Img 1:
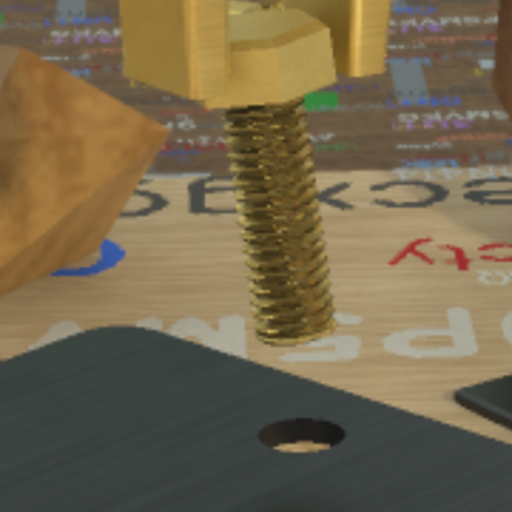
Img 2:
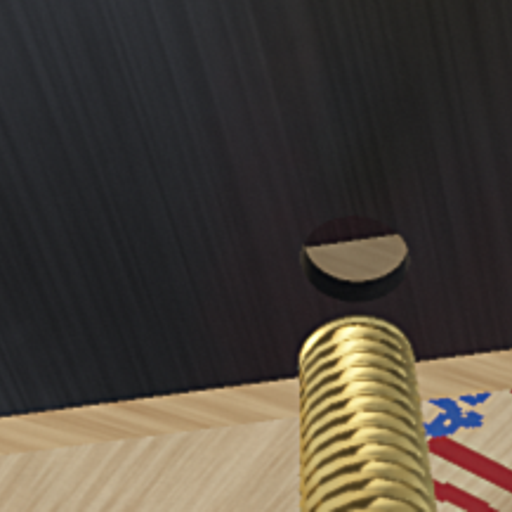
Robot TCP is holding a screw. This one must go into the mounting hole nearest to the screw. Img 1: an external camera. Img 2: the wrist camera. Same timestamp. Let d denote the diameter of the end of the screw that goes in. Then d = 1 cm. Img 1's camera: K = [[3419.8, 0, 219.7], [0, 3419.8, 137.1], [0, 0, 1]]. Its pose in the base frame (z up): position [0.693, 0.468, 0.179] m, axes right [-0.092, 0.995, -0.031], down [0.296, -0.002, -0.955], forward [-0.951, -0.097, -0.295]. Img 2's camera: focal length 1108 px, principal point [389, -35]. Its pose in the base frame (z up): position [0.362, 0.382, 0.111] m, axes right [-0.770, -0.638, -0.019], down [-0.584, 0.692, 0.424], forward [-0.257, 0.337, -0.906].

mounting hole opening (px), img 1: [301, 434]
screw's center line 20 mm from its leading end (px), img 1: [272, 168]
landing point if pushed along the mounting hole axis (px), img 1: [299, 432]
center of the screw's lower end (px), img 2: [356, 360]
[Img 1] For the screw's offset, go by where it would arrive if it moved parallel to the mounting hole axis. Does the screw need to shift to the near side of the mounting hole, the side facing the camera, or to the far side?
near
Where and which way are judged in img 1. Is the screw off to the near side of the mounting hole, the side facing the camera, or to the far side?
far
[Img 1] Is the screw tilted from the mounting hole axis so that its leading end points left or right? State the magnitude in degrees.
7° right
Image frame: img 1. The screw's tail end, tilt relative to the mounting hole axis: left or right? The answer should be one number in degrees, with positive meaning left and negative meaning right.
7
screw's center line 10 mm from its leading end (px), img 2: [363, 450]
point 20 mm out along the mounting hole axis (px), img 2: [342, 429]
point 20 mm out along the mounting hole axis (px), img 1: [297, 274]
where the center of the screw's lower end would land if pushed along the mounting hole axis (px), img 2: [362, 261]
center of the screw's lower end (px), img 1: [296, 332]
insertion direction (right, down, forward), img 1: [0.03, 0.96, 0.29]
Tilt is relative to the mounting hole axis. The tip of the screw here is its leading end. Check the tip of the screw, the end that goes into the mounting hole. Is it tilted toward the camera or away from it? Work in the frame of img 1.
Toward the camera
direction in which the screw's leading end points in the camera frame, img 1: [0.14, 0.96, 0.25]
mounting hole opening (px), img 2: [354, 260]
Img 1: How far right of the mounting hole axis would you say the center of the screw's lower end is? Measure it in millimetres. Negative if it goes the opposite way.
-0.3
